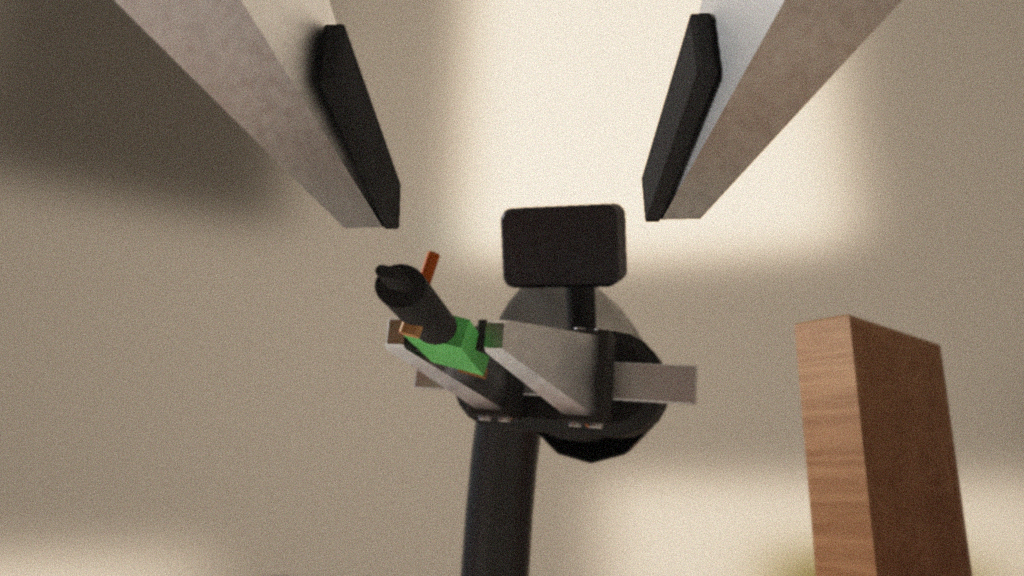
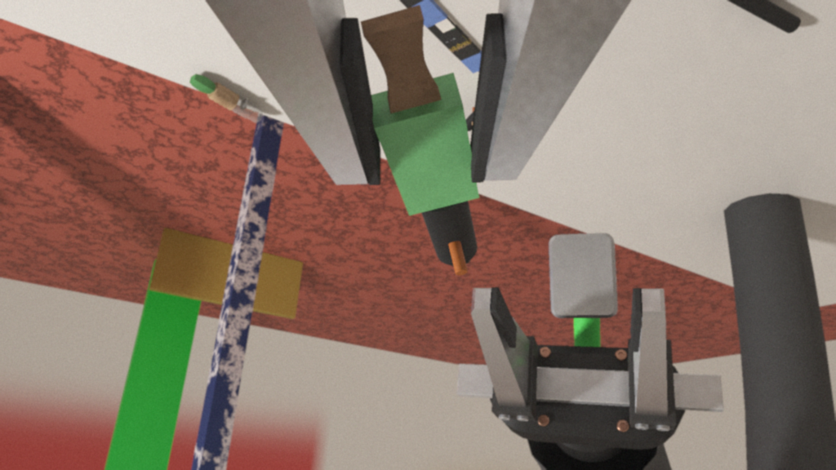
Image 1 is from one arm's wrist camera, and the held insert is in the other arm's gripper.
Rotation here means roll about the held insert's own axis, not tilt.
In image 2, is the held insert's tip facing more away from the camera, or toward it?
Away
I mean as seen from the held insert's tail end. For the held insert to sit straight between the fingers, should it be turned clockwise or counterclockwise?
Clockwise
